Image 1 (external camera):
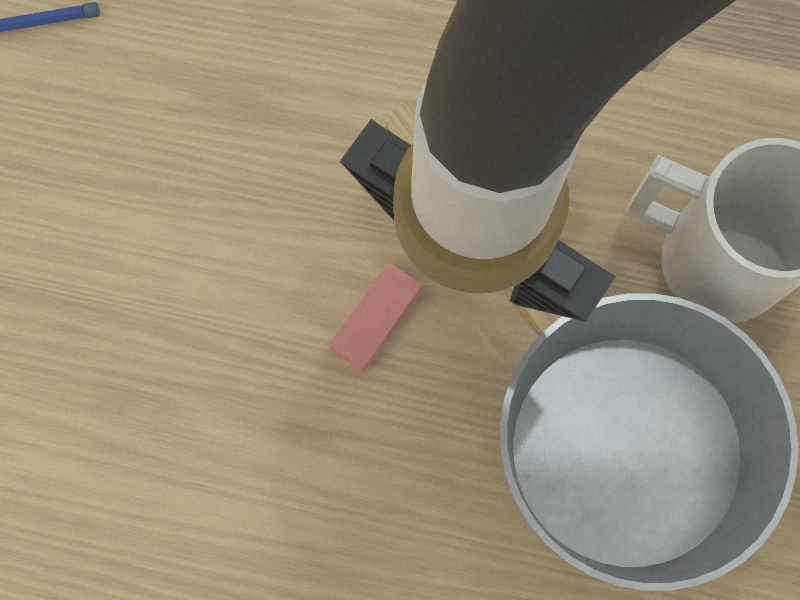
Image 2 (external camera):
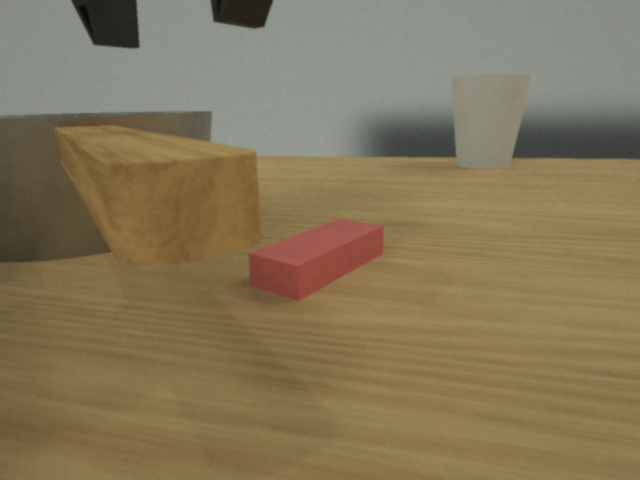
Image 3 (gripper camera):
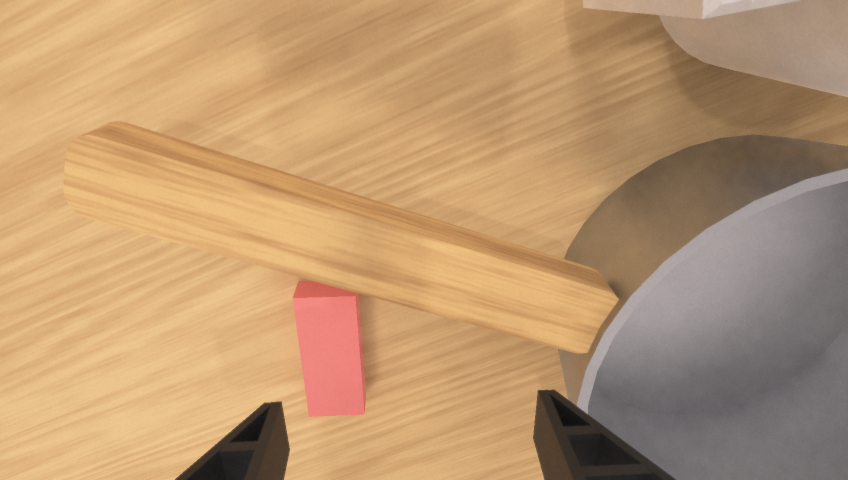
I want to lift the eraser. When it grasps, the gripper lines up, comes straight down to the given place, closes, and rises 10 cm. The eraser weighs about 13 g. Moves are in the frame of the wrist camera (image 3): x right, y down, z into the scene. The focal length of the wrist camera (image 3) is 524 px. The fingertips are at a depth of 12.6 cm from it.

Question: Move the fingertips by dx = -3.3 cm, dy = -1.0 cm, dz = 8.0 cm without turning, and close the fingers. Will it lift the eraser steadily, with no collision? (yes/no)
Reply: yes
